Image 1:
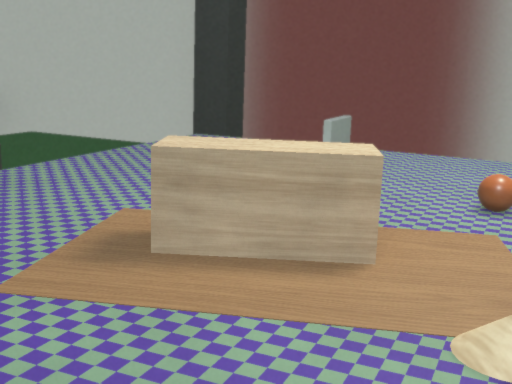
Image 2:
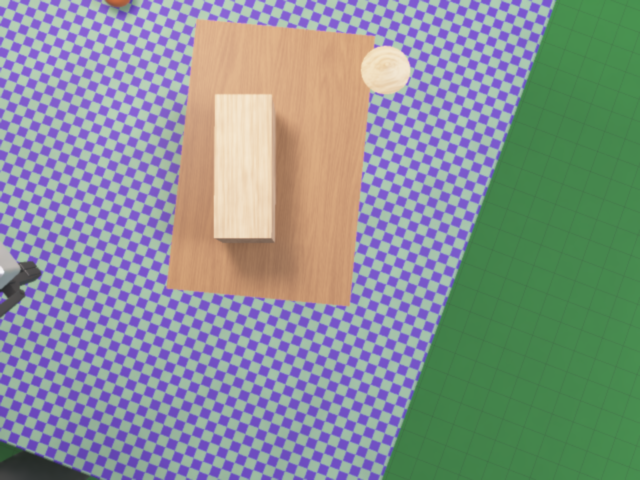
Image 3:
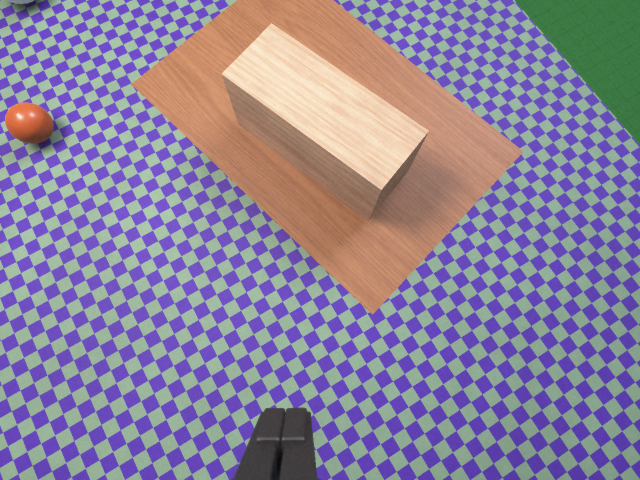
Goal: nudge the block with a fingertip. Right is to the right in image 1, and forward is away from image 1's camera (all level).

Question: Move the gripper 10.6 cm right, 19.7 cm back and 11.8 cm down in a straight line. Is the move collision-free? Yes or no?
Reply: Yes
